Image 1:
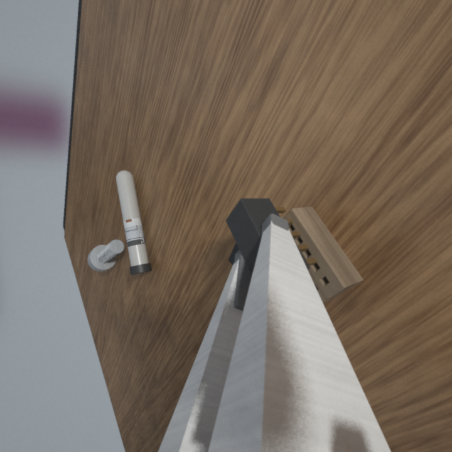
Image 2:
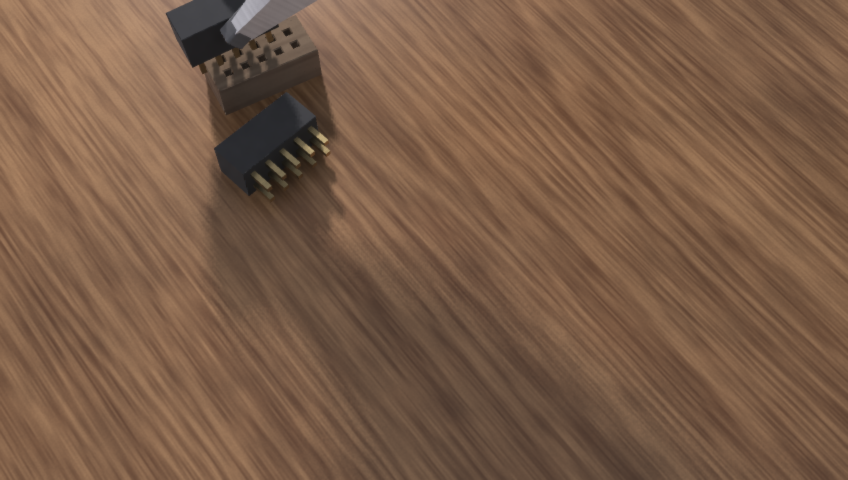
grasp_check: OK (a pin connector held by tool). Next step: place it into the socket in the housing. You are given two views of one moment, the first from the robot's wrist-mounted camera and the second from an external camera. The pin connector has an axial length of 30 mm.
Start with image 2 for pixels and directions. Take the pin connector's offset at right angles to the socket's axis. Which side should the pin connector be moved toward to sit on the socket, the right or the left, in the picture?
right

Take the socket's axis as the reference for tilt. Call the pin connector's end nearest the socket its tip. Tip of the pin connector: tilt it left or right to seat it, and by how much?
Left by 3°

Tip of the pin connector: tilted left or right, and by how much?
Right by 3°

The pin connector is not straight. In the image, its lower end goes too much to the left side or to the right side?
right

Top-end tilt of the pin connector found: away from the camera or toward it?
The top end is tilted 2° toward the camera.

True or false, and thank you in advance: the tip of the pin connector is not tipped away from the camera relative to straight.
False
